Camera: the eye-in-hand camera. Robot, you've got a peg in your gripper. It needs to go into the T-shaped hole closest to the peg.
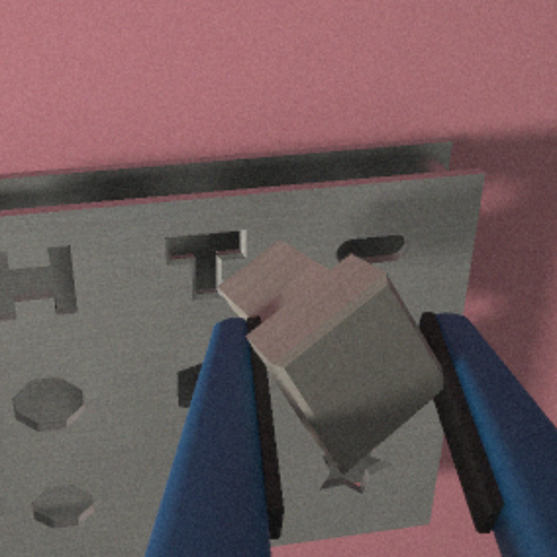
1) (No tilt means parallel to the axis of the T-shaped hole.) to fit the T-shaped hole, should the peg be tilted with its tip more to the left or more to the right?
right
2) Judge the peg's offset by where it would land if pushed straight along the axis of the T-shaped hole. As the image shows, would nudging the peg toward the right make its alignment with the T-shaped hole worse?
Yes
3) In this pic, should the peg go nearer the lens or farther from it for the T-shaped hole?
Farther
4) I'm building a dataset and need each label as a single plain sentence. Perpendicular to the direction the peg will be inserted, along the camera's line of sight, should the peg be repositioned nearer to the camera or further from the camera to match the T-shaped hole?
It should be repositioned further from the camera.
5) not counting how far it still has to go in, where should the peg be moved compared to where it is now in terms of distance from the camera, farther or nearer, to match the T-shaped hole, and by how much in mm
farther, 1 mm
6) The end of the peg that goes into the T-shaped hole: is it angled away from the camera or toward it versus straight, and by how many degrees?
Away from the camera, 17°
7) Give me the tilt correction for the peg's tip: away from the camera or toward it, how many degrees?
Toward the camera, 17°
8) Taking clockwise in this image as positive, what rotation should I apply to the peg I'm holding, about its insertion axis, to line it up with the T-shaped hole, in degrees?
+27°
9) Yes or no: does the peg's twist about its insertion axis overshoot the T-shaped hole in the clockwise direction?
No
